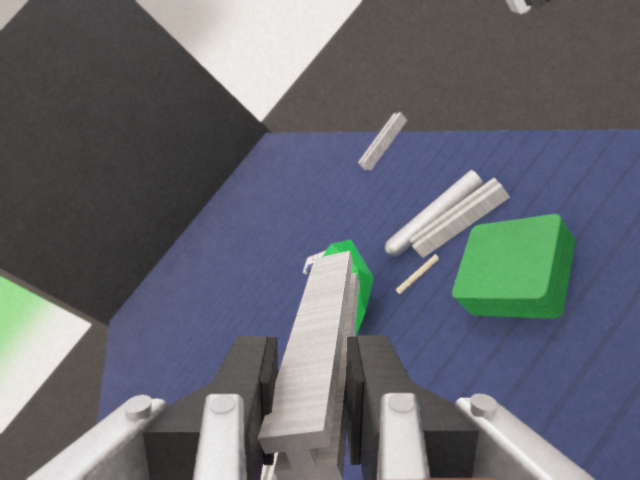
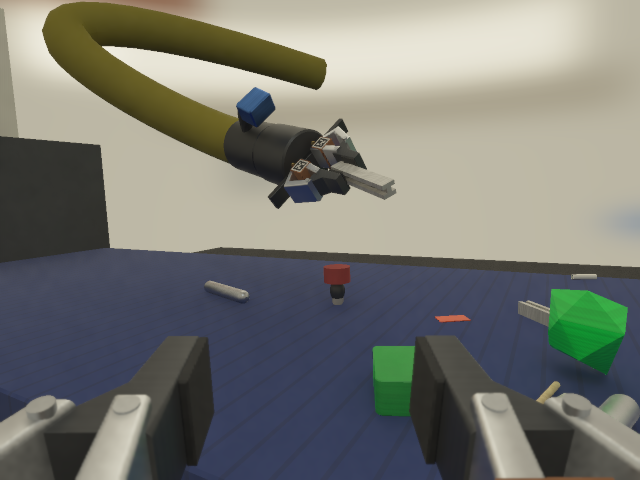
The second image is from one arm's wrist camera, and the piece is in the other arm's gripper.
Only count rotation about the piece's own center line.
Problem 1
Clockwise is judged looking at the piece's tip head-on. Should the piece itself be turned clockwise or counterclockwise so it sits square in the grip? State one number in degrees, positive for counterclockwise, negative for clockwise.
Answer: 18
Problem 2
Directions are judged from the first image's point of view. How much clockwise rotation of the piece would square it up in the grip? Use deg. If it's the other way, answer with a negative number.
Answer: 18
